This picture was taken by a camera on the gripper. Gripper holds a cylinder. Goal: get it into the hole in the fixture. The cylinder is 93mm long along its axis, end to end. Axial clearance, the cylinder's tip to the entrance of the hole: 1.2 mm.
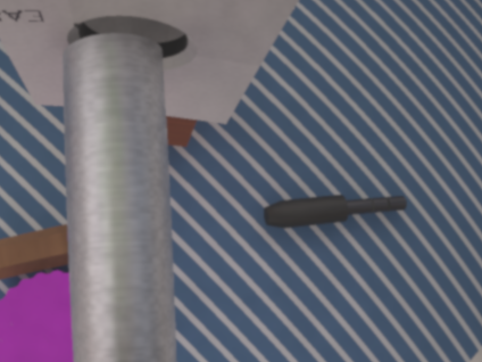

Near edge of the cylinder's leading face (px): (114, 33)
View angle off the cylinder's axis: 65.3 deg
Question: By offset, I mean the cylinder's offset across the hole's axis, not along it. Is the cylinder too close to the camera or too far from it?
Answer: Too far
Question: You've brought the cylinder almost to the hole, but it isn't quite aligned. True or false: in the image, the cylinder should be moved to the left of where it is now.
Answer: False
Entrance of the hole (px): (132, 45)
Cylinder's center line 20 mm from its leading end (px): (117, 185)
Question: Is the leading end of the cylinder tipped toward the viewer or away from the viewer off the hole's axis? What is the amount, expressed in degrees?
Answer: 0.7 deg away
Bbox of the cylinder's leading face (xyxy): [62, 33, 162, 73]
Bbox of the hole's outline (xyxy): [76, 20, 187, 67]
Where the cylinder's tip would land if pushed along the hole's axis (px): (113, 47)
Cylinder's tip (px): (112, 54)
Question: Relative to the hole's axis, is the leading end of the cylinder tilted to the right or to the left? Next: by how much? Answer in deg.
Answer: 8.8 deg left
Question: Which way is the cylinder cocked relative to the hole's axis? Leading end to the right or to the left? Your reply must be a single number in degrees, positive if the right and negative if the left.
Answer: -8.8
